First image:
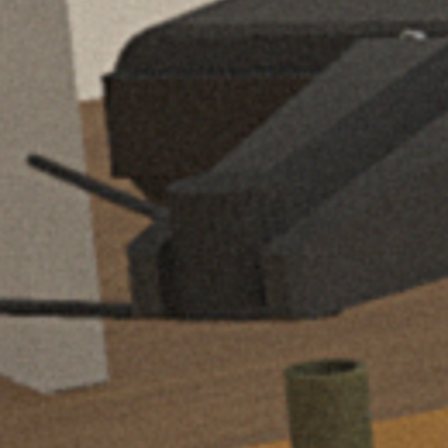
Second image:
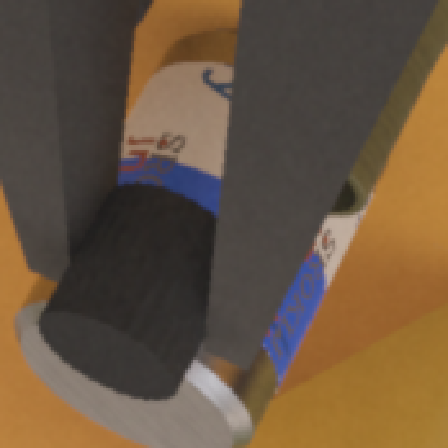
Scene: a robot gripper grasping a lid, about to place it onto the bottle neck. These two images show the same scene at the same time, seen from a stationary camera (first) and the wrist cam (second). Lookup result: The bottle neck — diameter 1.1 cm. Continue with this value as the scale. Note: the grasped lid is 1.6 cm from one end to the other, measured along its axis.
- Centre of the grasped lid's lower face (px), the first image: (236, 298)
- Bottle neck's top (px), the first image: (325, 367)
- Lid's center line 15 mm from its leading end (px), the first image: (225, 185)
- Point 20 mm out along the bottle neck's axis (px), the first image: (310, 218)
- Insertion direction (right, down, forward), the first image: [0.06, 0.97, 0.26]
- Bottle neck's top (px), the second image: (314, 184)
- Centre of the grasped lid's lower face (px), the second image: (175, 229)
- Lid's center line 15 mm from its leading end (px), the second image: (109, 352)
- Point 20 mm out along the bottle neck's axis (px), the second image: (230, 348)
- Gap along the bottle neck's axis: 9.8 mm
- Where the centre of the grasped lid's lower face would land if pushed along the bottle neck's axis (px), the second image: (216, 153)
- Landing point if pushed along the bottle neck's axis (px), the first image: (243, 371)
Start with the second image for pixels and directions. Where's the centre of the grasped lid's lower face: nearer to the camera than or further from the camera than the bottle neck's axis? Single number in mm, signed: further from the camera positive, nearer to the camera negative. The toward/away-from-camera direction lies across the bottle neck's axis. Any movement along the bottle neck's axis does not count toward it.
3.6
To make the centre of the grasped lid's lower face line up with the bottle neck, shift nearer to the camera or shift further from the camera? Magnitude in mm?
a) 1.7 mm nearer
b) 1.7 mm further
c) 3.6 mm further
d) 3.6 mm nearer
d
